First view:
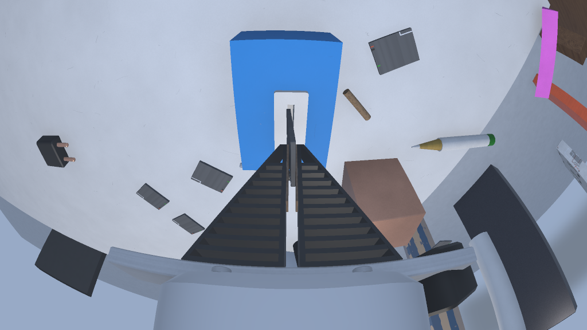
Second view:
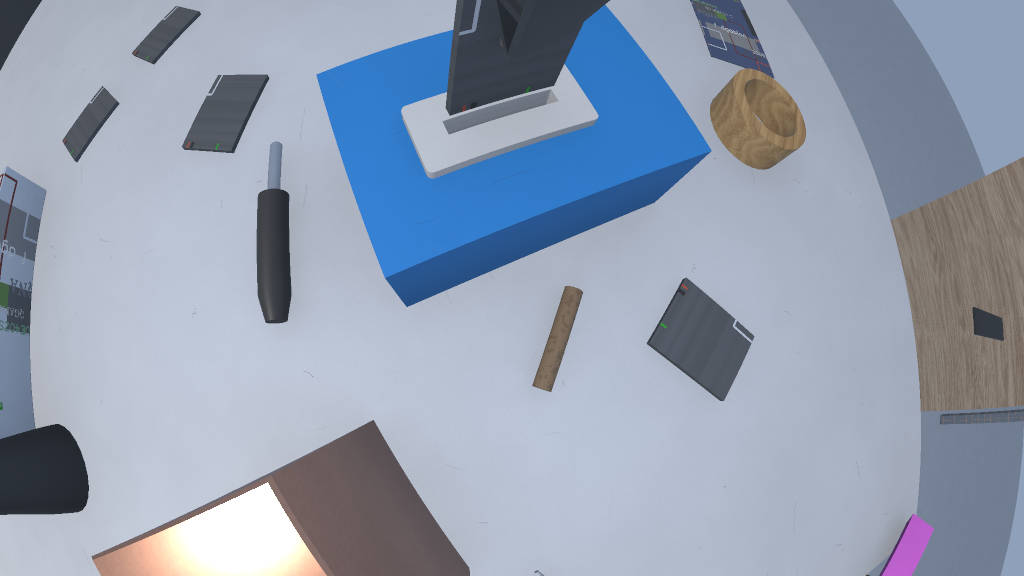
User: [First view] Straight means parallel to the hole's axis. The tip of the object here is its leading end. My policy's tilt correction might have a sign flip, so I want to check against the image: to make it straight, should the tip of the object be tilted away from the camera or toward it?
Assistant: The tip should be tilted toward the camera.

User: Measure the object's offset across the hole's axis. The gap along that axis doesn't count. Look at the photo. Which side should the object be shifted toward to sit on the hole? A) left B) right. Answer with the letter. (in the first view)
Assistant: B

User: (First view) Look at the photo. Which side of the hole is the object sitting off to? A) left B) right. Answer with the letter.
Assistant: A

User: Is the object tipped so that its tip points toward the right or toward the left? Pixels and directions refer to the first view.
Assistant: Its tip points toward the left.

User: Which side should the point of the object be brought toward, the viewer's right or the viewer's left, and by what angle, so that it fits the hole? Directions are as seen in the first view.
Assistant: The viewer's right, 2°

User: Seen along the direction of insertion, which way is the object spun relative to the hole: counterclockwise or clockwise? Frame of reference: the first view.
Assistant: It's spun counterclockwise.

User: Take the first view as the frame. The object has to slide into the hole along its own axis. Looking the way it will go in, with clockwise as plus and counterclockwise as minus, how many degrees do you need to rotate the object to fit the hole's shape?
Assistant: +2°
